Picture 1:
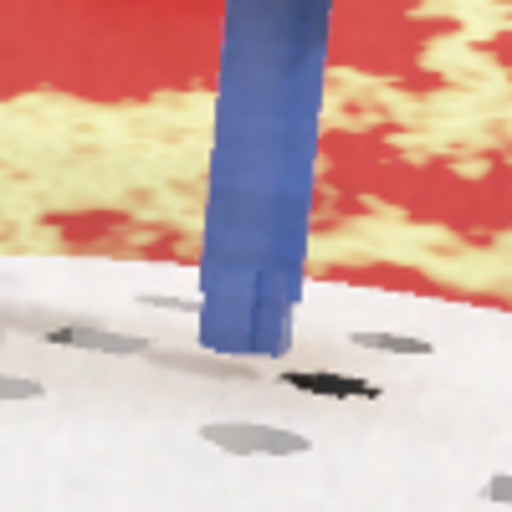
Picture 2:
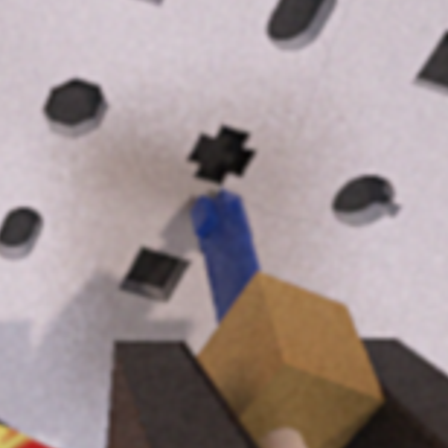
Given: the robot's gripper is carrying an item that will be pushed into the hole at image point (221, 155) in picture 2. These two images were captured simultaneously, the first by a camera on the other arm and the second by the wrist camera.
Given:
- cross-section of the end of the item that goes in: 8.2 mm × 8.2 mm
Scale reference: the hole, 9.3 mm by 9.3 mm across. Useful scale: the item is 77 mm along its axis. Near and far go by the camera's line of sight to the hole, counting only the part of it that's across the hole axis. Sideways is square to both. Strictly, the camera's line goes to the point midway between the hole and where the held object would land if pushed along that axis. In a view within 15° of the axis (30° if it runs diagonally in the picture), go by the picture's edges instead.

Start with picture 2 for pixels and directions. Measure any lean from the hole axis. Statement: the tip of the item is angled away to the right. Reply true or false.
true
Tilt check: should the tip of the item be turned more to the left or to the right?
left
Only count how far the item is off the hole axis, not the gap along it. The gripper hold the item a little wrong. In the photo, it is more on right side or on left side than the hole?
Left side
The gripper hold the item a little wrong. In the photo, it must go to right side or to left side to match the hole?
Right side
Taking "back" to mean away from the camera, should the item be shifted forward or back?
forward
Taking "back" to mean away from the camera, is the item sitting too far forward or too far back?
too far back
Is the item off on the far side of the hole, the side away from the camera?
Yes
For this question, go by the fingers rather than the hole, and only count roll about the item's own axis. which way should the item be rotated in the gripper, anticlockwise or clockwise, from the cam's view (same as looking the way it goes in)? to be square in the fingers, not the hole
anticlockwise
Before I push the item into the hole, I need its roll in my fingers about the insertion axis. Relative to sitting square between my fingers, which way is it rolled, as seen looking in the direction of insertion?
Clockwise
